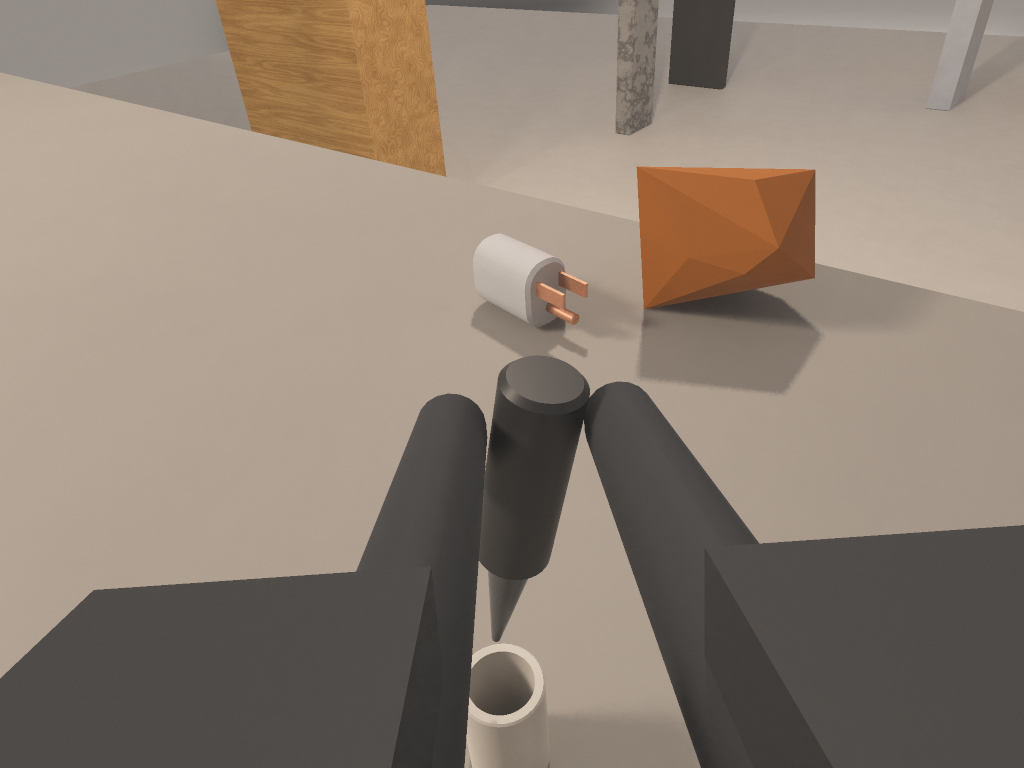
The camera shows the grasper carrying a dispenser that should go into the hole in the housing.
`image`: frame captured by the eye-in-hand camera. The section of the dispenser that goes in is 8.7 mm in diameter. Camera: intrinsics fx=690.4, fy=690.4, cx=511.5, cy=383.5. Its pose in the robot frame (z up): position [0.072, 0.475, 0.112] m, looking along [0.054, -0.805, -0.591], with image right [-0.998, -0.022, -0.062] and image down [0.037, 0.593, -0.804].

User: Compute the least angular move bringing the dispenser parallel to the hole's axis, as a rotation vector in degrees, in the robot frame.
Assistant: [1, 11, 0]
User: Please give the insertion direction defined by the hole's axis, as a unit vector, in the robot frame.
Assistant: [0.00, 0.00, -1.00]
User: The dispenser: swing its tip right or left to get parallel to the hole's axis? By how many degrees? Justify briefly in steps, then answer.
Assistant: Tip at [496, 637]
50 mm back along its center line: [532, 445]
If it were straight, that would be at [470, 440]
The difference has a component of 60.0 px right
At about 6.74 px/mm, that's 60.0 / 6.74 = 8.9 mm
Its top leans asin(8.9 / 50) = 10° that way, so its tip points left
Answer: 10° right
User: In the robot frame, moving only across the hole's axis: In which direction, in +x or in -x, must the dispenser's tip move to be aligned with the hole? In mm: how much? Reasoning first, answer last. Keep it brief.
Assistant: Move right ≈ -0.1 mm, along [-0.99, -0.15, 0.00]
Move away from the camera ≈ -1.9 mm, along [0.15, -0.99, 0.00]
x: -0.1 × -0.99 + -1.9 × 0.15 = -0.2 mm
Answer: 0.2 mm -x
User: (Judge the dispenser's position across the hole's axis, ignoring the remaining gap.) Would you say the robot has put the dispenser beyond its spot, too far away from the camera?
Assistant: Yes
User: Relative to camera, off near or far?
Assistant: Far
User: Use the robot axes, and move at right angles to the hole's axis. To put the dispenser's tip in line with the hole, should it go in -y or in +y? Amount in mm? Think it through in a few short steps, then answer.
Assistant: Move right ≈ -0.1 mm, along [-0.99, -0.15, 0.00]
Move away from the camera ≈ -1.9 mm, along [0.15, -0.99, 0.00]
y: -0.1 × -0.15 + -1.9 × -0.99 = 1.9 mm
Answer: 1.9 mm +y
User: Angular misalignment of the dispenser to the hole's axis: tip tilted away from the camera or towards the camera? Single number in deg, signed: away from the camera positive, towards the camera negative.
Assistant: 2
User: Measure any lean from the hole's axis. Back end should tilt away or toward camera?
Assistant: away
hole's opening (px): [501, 682]
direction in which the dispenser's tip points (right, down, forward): [-0.12, 0.79, 0.60]
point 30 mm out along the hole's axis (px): [488, 587]
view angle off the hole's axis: 31°
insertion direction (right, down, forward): [0.06, 0.80, 0.59]
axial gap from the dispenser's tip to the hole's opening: 12.2 mm
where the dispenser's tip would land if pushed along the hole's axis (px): [500, 673]
